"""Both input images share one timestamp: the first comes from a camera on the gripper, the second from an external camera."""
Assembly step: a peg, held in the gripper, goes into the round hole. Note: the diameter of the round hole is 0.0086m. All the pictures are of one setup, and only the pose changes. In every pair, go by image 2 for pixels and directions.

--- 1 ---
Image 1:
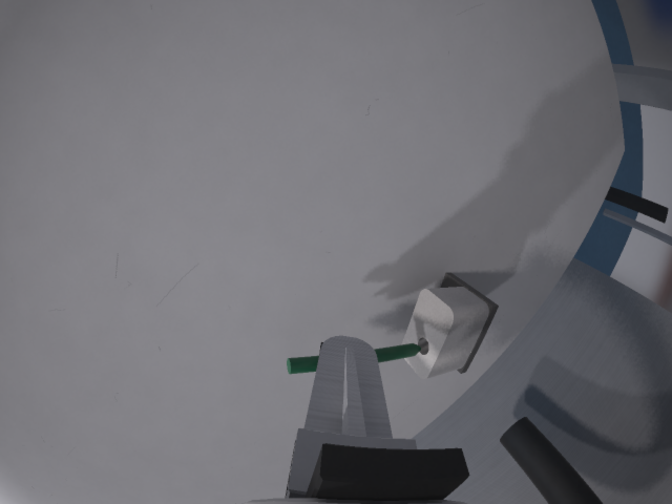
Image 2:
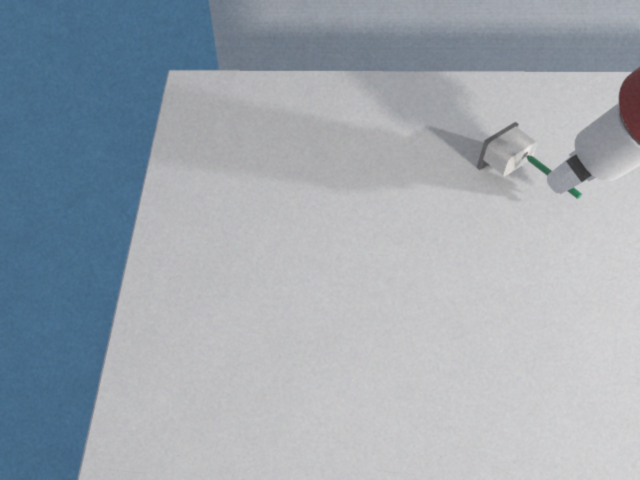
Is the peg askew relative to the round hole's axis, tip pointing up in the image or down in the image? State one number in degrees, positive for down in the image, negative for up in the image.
-0.1
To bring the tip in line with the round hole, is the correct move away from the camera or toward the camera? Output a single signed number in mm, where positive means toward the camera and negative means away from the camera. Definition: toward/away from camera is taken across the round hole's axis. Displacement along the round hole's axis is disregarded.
0.5
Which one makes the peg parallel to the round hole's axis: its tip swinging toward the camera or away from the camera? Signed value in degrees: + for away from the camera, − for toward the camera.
0.1
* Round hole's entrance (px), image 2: (524, 155)
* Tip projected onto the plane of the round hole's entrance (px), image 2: (525, 154)
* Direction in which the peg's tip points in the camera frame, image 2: [-0.60, -0.64, 0.48]

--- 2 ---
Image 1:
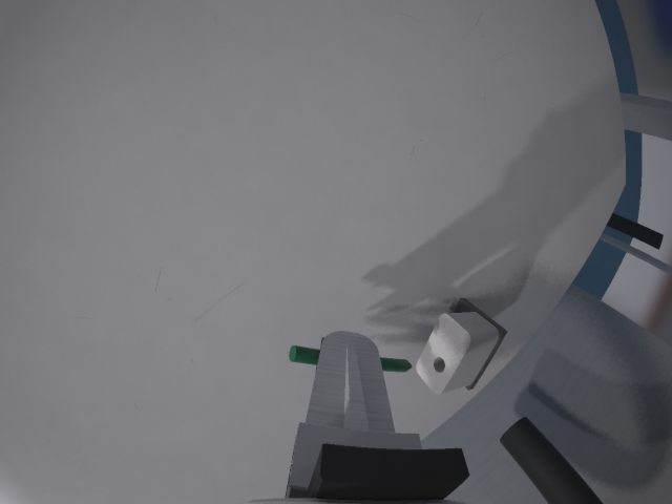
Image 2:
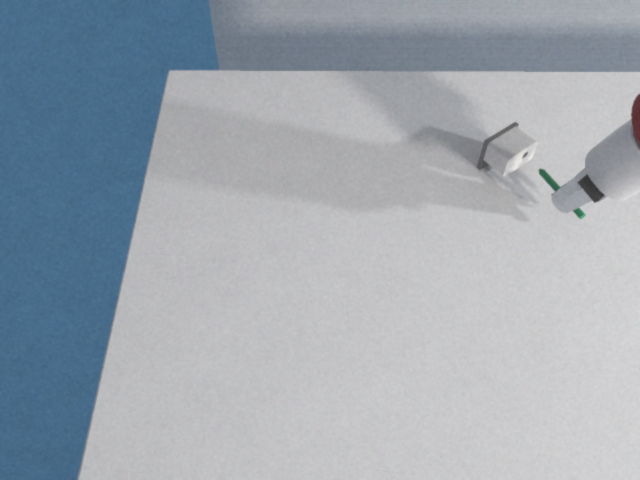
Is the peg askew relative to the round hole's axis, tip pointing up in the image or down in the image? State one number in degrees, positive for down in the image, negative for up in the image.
-8.9
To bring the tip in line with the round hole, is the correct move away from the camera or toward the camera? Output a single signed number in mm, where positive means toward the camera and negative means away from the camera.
0.7
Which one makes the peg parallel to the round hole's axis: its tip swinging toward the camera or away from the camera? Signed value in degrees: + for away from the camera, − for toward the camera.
-7.9
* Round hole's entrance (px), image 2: (524, 155)
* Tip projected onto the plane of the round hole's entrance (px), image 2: (523, 157)
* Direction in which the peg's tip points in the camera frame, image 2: [-0.43, -0.73, 0.54]

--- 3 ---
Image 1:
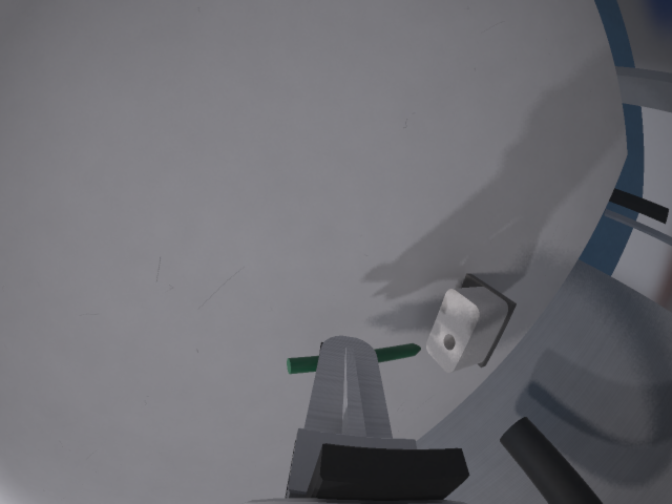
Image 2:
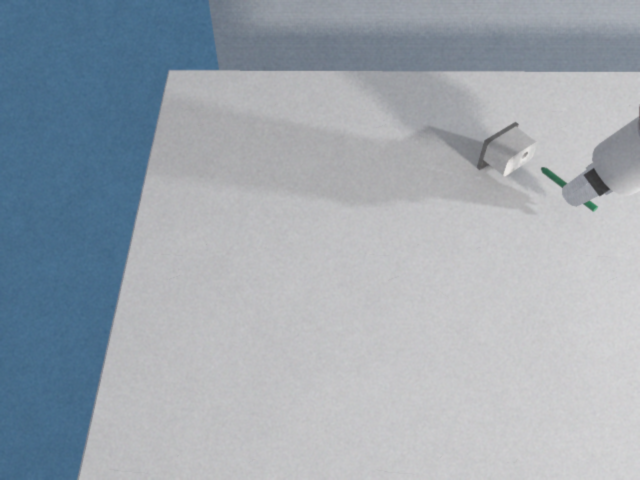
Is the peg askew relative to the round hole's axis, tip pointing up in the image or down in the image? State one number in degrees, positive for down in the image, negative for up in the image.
0.0
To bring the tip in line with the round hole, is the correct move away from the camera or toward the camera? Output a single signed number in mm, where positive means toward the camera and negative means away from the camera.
0.0
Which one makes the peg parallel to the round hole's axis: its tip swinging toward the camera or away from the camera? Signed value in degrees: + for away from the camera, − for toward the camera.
0.0
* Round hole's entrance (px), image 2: (524, 155)
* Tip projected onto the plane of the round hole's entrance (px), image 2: (524, 155)
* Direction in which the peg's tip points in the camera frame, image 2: [-0.60, -0.64, 0.48]

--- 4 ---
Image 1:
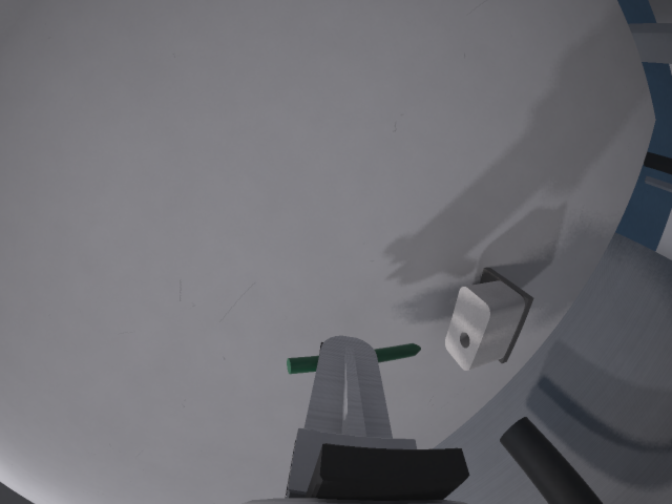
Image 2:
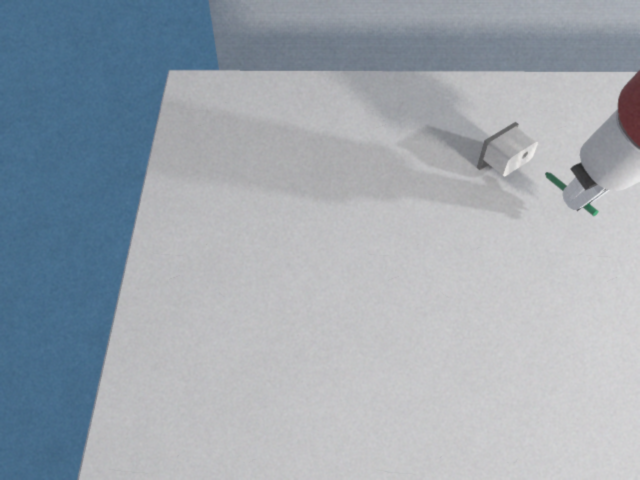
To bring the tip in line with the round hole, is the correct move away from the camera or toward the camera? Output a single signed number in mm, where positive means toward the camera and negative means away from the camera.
1.4
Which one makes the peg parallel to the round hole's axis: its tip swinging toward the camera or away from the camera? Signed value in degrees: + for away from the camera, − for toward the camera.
-10.6
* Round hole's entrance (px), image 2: (524, 155)
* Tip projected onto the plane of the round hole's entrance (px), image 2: (524, 156)
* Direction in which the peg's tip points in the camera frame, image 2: [-0.48, -0.63, 0.62]

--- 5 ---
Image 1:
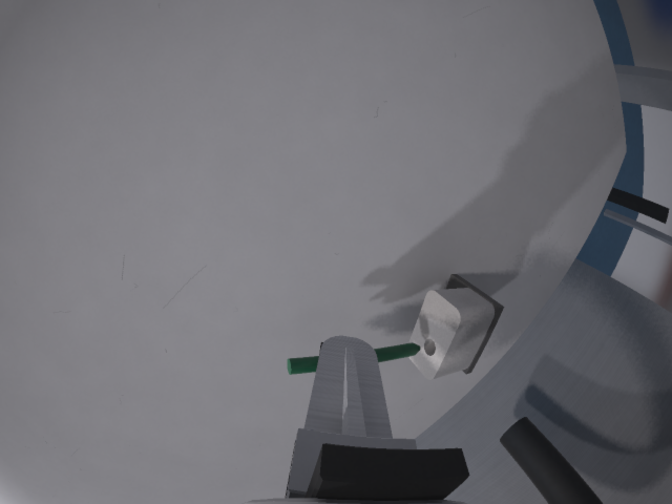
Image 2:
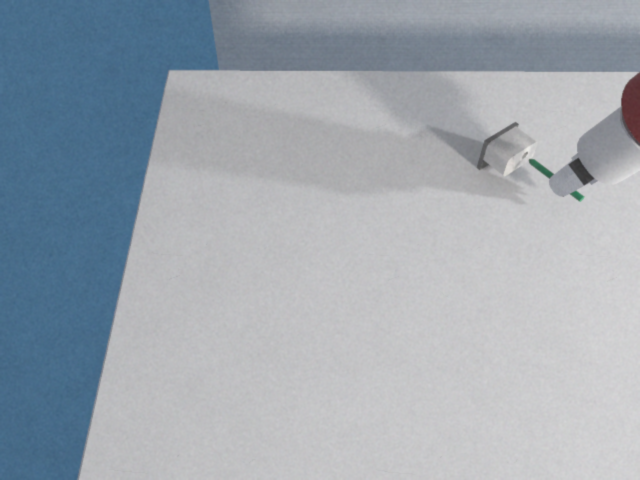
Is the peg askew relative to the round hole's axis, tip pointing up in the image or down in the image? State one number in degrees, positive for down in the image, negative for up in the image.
0.4
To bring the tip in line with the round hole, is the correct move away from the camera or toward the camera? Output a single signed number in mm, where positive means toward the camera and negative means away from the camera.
1.7
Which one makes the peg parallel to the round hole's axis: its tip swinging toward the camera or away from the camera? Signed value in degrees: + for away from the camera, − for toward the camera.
-0.5
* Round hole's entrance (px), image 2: (524, 155)
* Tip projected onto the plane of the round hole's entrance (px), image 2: (524, 156)
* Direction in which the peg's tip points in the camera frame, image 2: [-0.60, -0.63, 0.49]

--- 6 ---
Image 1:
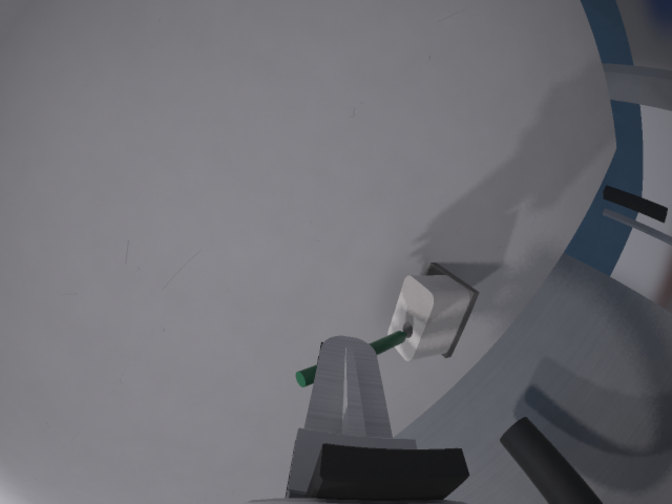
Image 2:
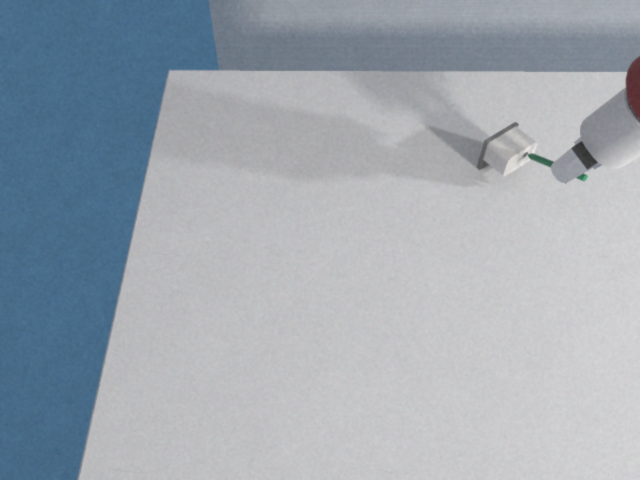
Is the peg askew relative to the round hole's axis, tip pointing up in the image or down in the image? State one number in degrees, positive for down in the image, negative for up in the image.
12.3
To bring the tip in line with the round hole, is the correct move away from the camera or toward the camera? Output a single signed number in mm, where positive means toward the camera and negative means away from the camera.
-0.8
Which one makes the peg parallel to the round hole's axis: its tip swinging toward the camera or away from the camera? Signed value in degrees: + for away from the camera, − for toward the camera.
-14.1
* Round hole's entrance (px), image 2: (524, 155)
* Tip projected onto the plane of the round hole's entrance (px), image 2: (526, 153)
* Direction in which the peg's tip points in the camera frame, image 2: [-0.56, -0.42, 0.71]
